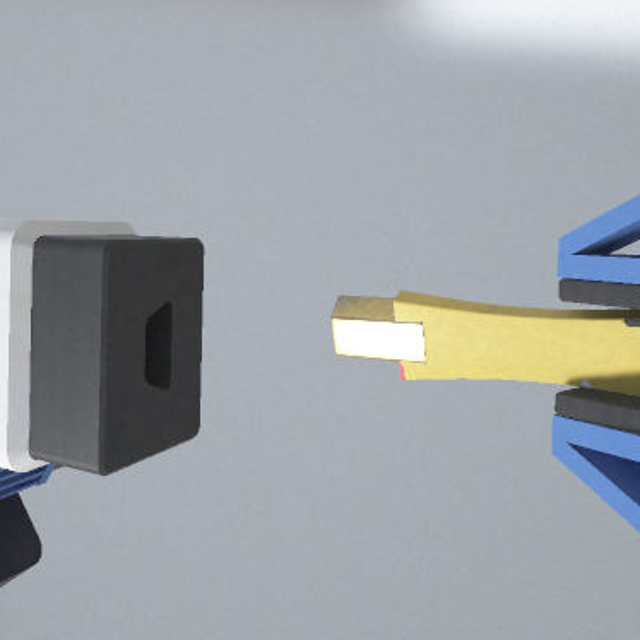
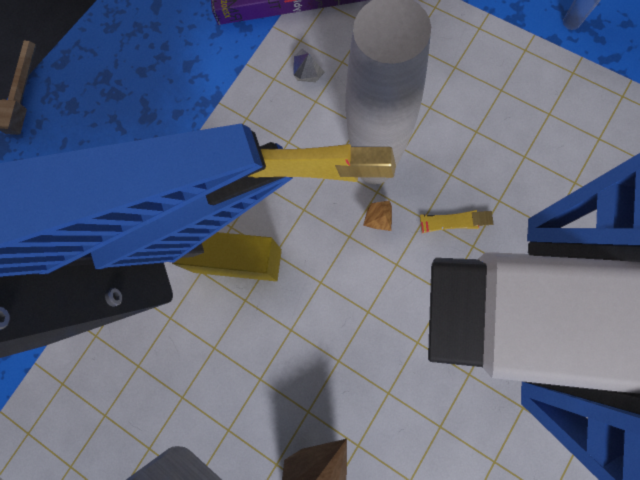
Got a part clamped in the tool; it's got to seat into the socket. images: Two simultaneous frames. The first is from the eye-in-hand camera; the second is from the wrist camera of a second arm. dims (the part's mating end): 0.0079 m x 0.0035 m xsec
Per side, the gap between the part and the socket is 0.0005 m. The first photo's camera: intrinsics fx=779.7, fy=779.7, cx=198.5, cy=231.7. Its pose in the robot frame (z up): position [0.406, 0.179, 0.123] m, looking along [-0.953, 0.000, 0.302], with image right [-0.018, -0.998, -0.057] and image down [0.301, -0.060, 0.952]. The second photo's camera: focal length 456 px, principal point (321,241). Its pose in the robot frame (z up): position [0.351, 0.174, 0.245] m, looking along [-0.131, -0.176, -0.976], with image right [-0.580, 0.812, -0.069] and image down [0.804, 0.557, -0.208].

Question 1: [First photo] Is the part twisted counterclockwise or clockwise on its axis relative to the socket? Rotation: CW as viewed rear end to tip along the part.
counterclockwise
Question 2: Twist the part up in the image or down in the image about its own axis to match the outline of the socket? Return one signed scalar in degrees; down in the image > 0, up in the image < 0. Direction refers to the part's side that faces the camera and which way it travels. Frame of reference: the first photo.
-18
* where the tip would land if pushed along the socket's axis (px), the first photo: (278,324)
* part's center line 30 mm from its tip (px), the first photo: (620,351)
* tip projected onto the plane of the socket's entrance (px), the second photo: (436,163)
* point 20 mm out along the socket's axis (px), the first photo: (354,374)
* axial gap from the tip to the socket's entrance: 8.0 mm
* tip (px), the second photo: (393,164)
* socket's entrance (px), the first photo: (158,348)
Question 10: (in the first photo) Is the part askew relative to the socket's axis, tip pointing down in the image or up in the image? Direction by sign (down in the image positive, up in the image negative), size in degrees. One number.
2
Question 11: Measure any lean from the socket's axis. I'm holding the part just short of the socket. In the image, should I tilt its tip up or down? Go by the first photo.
Up
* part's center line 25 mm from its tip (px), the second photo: (272,163)
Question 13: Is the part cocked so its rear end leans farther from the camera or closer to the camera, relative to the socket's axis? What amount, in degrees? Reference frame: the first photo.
farther, 1°
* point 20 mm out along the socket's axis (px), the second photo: (328,297)
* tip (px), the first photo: (337,330)
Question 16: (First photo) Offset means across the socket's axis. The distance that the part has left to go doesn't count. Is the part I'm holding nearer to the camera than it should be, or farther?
It's farther than it should be.
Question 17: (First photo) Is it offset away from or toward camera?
Away
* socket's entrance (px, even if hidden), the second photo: (431,304)
